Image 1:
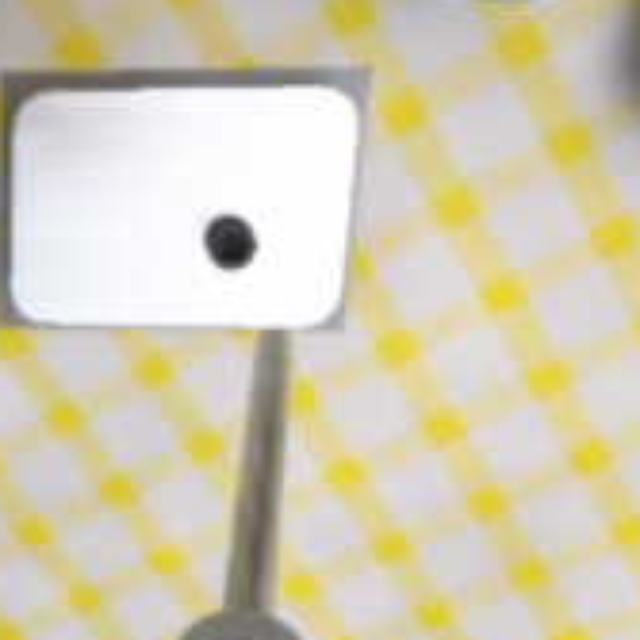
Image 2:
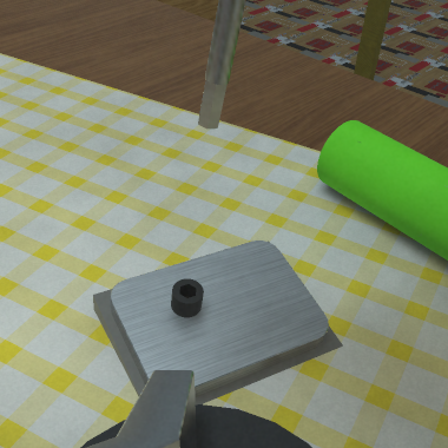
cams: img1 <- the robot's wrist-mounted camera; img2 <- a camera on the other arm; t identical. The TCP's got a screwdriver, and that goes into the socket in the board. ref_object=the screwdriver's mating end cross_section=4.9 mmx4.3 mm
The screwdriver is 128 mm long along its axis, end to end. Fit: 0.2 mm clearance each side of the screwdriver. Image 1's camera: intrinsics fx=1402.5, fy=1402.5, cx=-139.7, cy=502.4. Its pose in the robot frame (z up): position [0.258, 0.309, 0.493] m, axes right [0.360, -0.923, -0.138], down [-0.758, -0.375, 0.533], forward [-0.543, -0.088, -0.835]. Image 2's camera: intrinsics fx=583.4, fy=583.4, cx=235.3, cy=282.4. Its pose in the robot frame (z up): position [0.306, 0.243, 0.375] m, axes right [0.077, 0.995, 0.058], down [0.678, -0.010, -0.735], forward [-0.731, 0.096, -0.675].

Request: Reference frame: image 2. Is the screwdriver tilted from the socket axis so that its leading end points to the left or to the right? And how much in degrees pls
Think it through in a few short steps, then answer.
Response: Leading end at (207, 124)
20 mm back along its center line: (226, 29)
If it were straight, that would be at (218, 35)
The difference has a component of 7.1 px to the right
At about 5.31 px/mm, that's 7.1 / 5.31 = 1.3 mm
Its tail end leans asin(1.3 / 20) = 4° that way, so its leading end points to the left
Answer: left, 4°

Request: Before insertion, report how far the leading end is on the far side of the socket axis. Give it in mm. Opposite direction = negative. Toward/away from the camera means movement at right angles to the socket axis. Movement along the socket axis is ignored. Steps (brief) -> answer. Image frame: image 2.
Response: Image 2: leading end at (207, 124), socket at (188, 291)
Image 1: leading end at (275, 340), socket at (232, 247)
Let g be the gap along the axis, d the offset away from image 2's camera, and s the offset to the right in image 2
s ≈ -0.1 mm
In image 2 it looks 35.7 mm out along the axis: 0.61 g + 0.79 d = 35.7
In image 1 it looks 0.1 mm across the axis (right is positive): -0.84 d - 0.54 s = 0.1
Solving: g = 58.6 mm, d = -0.1 mm
Answer: -0.1

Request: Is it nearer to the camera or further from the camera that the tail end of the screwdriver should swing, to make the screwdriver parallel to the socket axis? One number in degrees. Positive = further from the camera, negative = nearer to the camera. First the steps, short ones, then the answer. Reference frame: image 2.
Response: If it were straight, the screwdriver would be seen about 54° from end-on
It's seen about 64° from end-on
Its tail end leans 64 - 54 = 10° further from the camera, so its leading end points nearer to the camera
Answer: -10
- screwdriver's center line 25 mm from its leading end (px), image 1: (267, 419)
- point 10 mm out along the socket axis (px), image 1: (238, 260)
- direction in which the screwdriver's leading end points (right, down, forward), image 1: [0.28, -0.48, 0.83]
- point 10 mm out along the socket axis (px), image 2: (190, 268)
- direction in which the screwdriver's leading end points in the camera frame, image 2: [-0.21, 0.74, 0.64]
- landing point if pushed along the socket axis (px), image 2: (187, 290)
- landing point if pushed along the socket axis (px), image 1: (233, 247)
